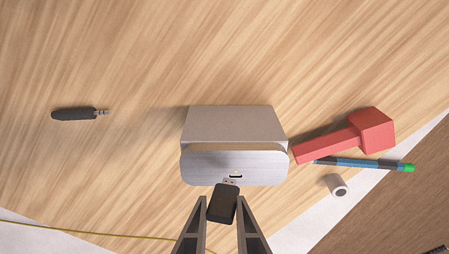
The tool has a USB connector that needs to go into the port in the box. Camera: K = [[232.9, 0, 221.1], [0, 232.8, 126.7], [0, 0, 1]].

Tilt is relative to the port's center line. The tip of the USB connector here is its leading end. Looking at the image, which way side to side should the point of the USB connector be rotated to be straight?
Left
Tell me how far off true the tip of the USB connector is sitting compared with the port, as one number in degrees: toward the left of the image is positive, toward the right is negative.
-13°
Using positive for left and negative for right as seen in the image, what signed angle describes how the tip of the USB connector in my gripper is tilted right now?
-13°
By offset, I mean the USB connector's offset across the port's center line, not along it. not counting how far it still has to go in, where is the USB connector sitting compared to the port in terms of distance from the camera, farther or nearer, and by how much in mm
nearer, 4.5 mm
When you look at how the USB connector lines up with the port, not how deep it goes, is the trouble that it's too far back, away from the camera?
No
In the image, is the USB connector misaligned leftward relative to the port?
Yes
